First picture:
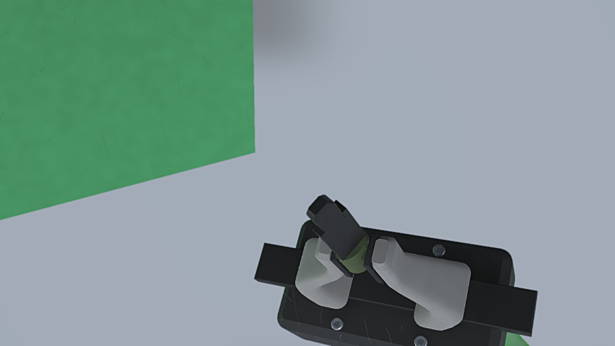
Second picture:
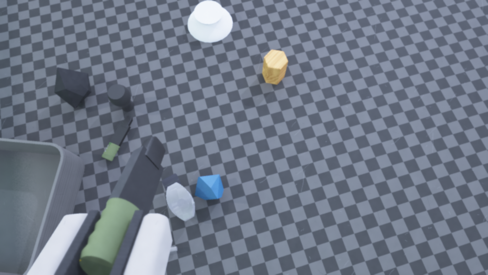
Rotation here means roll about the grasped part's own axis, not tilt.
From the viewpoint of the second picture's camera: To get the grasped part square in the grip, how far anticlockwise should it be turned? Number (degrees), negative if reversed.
-29
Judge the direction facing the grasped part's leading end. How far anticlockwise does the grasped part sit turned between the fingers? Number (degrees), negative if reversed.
-29
